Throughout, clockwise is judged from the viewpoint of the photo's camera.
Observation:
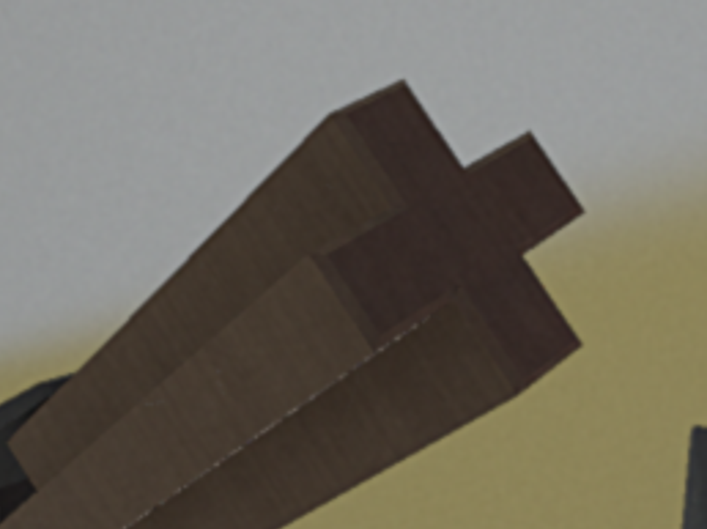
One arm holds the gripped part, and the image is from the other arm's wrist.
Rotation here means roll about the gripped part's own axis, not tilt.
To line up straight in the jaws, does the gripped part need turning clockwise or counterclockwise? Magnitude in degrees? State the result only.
Clockwise, 12.0°
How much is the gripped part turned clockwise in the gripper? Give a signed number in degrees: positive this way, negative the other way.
-12.0
